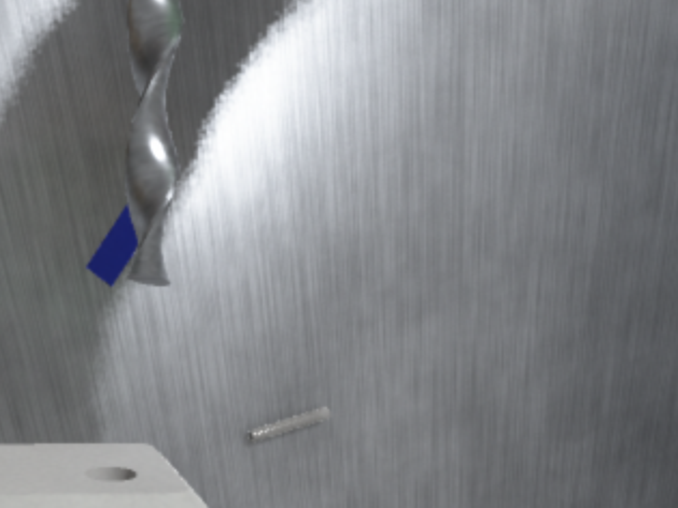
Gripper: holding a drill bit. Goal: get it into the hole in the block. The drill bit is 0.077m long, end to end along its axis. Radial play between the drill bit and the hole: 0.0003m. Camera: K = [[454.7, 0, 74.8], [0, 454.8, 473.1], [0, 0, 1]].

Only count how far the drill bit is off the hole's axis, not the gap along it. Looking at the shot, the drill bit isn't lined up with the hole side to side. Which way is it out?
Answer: Right
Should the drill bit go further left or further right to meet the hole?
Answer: left
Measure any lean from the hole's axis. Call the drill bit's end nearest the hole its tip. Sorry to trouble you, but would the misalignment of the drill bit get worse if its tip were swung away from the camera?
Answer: No
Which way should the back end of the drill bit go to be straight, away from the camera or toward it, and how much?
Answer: Toward the camera, 11 degrees.
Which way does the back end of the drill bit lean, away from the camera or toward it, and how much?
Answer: Away from the camera, 11 degrees.
